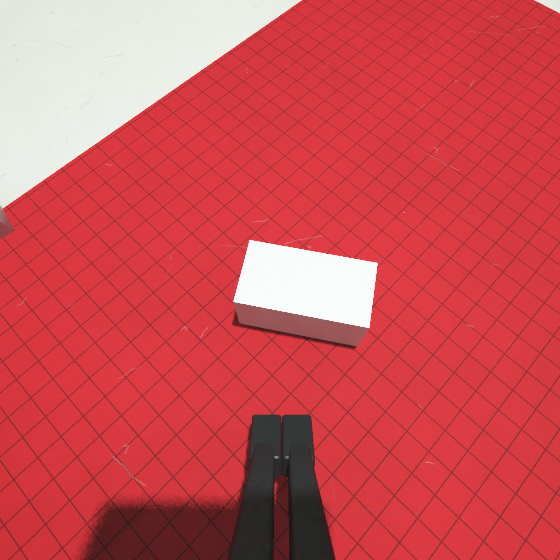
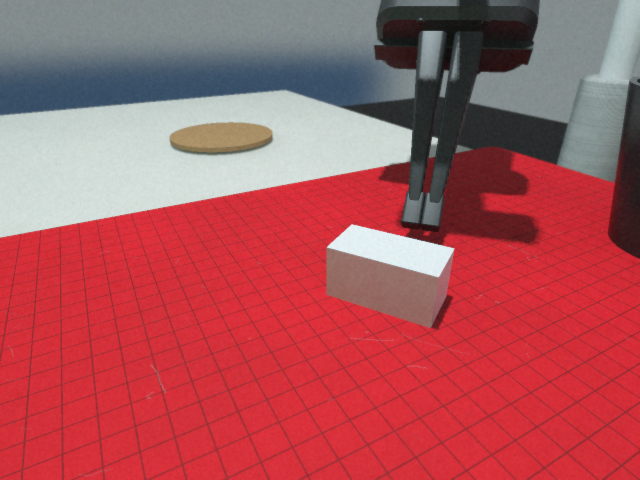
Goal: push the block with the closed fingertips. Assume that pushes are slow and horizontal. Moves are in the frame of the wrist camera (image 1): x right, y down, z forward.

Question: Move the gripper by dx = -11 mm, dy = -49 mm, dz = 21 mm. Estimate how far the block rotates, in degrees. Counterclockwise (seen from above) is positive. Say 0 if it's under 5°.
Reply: -42

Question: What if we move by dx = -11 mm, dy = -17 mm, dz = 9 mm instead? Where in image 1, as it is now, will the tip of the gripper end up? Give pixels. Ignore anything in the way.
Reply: (250, 365)

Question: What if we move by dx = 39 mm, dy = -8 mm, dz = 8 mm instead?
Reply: (396, 390)

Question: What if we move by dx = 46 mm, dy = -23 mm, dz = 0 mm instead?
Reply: (426, 351)
